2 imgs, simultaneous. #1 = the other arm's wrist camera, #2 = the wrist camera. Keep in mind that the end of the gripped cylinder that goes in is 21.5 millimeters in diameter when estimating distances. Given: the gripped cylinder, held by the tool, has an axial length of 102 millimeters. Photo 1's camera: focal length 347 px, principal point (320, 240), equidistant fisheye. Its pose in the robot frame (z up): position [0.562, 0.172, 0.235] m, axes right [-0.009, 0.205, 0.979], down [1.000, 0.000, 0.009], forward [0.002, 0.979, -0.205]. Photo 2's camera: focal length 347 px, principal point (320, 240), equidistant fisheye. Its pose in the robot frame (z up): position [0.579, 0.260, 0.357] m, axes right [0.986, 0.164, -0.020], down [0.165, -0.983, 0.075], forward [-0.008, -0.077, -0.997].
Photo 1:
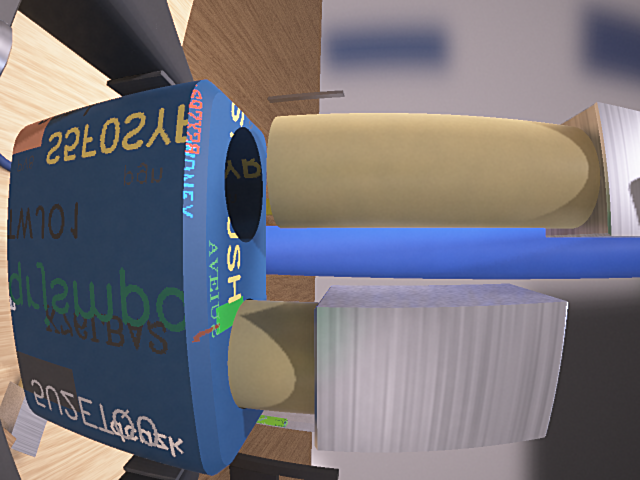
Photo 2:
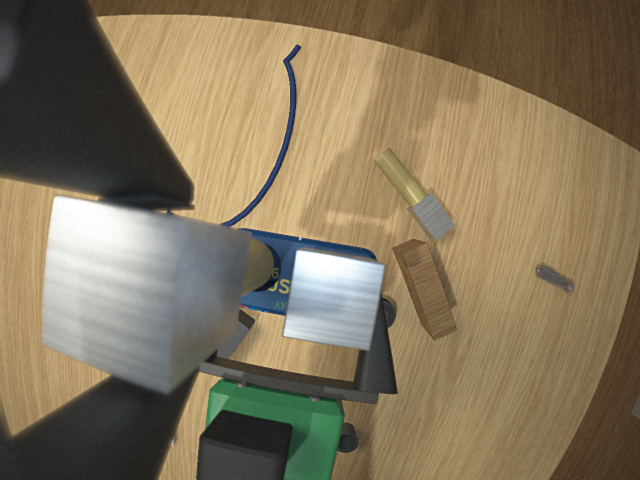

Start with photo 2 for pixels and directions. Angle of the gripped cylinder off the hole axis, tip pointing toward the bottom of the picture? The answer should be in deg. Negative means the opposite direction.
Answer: 1

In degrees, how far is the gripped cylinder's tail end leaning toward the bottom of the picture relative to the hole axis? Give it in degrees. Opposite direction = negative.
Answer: -1
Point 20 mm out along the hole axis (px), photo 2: (246, 270)
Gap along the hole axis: 6.4 mm
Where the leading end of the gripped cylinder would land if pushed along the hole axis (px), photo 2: (251, 262)
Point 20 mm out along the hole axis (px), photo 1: (352, 181)
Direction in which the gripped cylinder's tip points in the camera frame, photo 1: [-0.99, 0.00, 0.11]
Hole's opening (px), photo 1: (246, 184)

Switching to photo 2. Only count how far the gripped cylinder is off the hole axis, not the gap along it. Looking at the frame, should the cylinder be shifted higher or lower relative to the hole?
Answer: Lower

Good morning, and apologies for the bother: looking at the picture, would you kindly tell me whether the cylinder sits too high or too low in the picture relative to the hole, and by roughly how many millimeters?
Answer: Too high, by 1.9 mm
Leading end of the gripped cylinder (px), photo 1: (280, 172)
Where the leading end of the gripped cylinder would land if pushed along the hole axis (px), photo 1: (249, 173)
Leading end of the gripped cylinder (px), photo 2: (248, 263)
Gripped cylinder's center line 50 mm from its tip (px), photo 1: (530, 174)
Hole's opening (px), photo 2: (256, 266)
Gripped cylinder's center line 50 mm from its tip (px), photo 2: (210, 270)

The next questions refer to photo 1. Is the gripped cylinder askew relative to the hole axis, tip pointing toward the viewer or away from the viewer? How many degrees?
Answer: Toward, 1°

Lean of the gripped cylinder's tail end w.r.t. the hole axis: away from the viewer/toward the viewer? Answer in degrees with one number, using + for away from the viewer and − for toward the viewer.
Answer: 1

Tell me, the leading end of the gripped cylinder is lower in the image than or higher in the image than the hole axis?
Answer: Higher

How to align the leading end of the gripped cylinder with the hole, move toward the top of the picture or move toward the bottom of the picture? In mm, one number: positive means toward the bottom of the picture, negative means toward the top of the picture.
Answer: 2.1

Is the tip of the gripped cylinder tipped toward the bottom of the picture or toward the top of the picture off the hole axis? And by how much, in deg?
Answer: 0°
